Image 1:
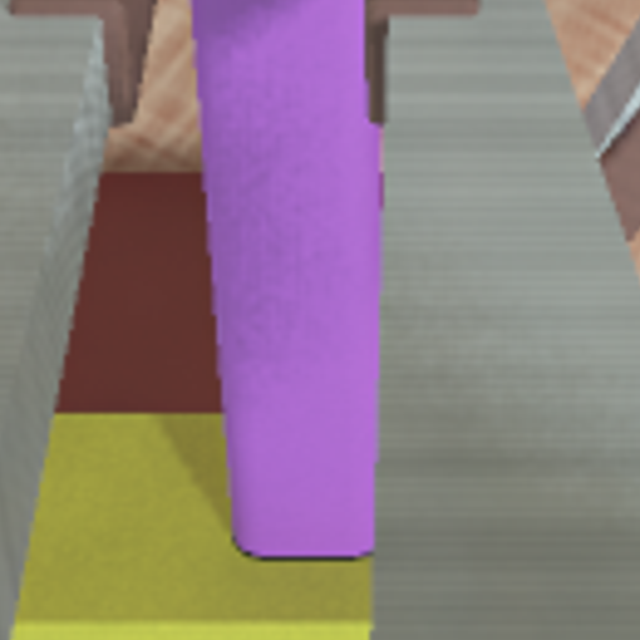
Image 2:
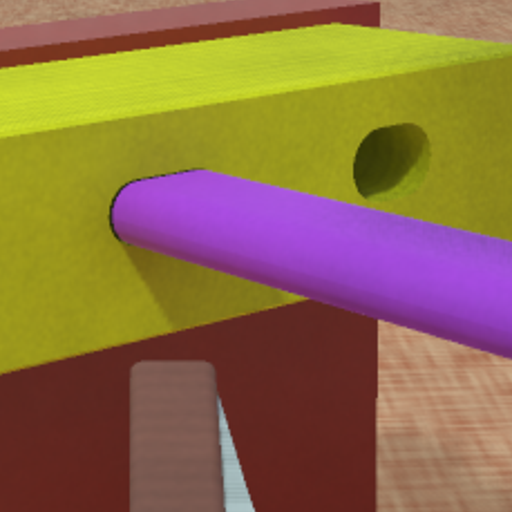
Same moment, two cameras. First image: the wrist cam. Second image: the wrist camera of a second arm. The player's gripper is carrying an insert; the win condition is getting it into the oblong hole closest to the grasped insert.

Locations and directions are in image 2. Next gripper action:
It's lined up and straight, so guide it straight in.
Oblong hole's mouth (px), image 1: (309, 528)
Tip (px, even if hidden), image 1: (309, 528)
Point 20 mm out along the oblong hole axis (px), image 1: (301, 375)
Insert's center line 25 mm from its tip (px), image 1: (300, 333)
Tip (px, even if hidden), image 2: (166, 206)
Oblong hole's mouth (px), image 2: (166, 206)
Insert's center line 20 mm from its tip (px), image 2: (295, 240)
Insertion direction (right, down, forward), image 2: [-0.58, -0.25, 0.77]
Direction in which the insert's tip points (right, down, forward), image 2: [-0.58, -0.25, 0.77]
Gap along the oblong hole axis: 0.1 mm
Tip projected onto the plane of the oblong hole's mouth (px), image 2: (165, 206)
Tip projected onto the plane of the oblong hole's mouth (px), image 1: (310, 529)
